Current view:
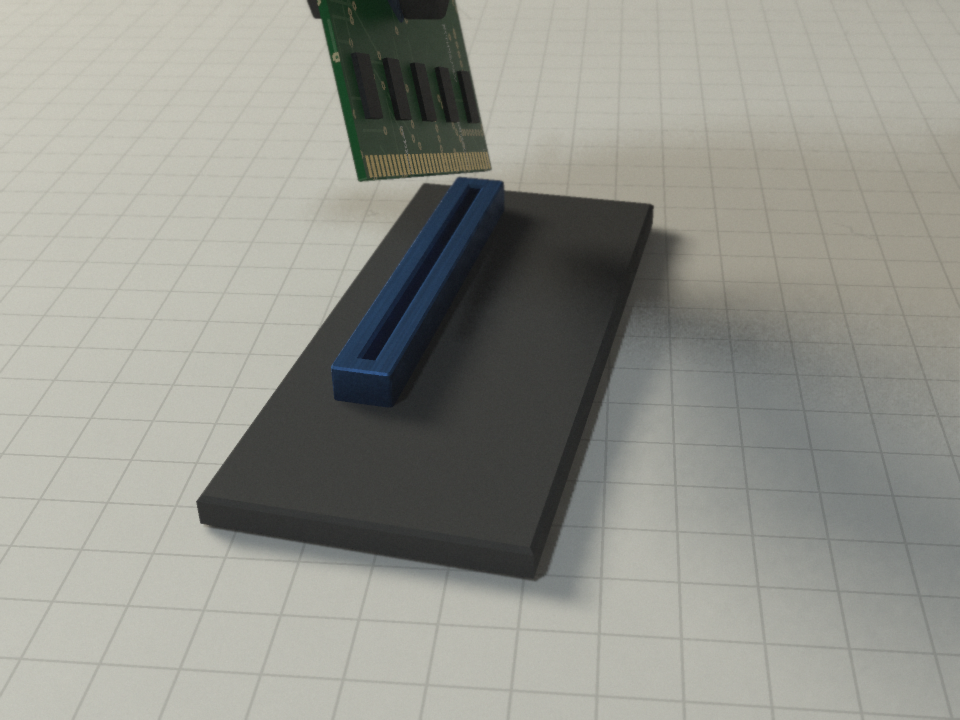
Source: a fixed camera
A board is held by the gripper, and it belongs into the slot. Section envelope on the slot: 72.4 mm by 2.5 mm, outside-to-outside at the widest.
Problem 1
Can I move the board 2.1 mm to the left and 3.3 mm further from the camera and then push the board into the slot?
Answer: No. Tilt the board's tail end 9.8° to the right and 27.1° nearer to the camera, pivoting on its leading end. Then make that move, and push it straight in.
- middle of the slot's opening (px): x=428, y=261
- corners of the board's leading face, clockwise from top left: x=361, y=182, x=370, y=179, x=490, y=170, x=483, y=172
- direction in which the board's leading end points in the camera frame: [0.21, 0.97, 0.11]
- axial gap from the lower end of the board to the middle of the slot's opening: 20.0 mm
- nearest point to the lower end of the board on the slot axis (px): x=423, y=168
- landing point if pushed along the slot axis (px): x=439, y=269
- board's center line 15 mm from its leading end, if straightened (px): x=431, y=99
